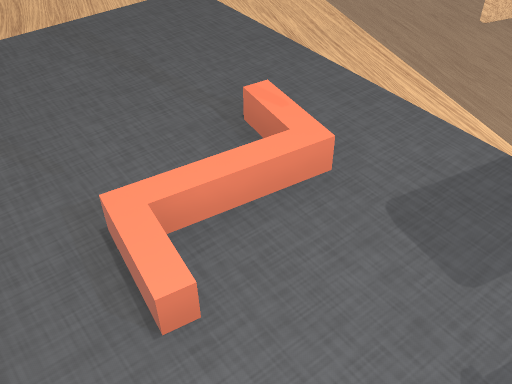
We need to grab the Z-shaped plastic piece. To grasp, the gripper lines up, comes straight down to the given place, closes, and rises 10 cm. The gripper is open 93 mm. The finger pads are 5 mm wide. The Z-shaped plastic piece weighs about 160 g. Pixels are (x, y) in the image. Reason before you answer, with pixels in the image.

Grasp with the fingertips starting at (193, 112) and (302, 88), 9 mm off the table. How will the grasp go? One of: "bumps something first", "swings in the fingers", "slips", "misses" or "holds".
Way in: clear.
Between the pads: nothing. They close 5 mm to the side of it.
Answer: misses
